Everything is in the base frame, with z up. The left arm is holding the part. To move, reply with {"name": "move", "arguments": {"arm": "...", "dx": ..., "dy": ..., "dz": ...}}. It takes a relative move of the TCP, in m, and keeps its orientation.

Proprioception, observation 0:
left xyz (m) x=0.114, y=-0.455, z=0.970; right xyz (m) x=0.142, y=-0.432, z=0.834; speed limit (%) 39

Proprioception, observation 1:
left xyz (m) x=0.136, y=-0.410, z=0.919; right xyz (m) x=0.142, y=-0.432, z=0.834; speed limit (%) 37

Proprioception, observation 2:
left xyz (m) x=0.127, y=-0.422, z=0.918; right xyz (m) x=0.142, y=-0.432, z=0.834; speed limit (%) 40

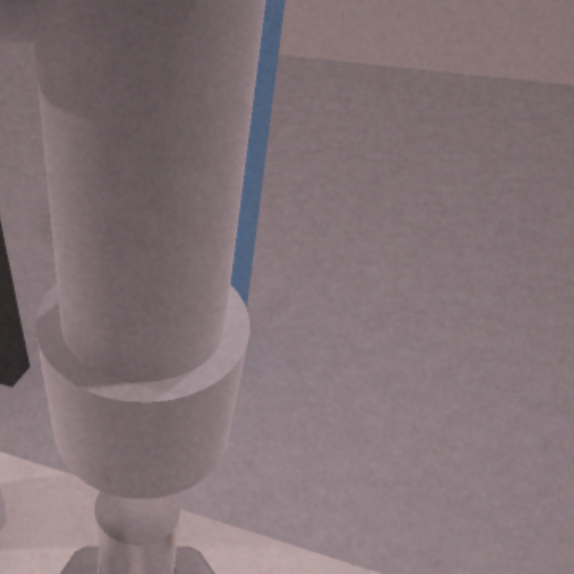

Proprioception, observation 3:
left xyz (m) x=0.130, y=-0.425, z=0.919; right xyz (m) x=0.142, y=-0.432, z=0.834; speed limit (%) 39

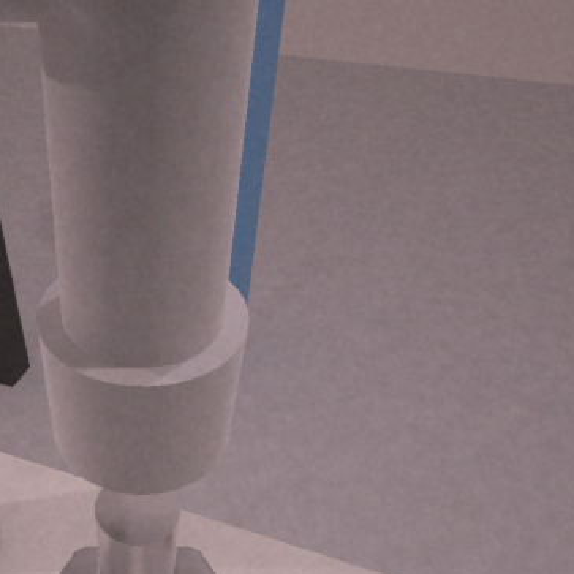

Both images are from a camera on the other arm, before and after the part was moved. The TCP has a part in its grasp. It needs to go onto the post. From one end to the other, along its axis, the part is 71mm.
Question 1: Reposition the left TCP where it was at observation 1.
{"name": "move", "arguments": {"arm": "left", "dx": 0.006, "dy": 0.015, "dz": 0.000}}
